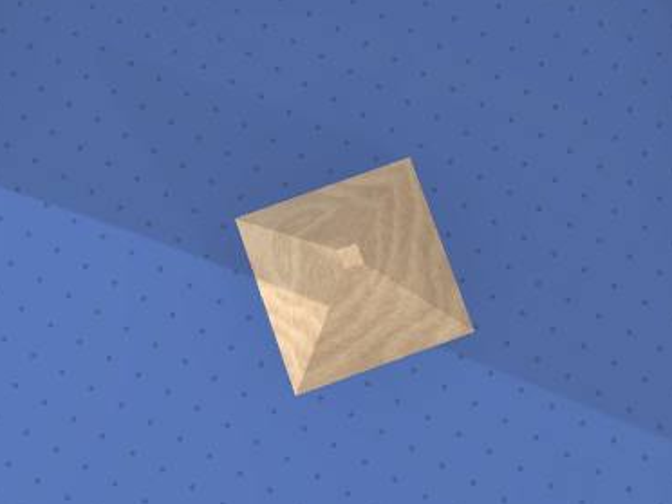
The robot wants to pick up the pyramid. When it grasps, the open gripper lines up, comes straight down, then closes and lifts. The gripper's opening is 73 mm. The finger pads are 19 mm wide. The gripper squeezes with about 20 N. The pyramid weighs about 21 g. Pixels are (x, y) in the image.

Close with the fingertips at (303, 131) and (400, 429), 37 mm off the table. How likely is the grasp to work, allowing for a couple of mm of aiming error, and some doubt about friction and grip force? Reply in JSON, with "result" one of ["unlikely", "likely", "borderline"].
{"result": "borderline"}
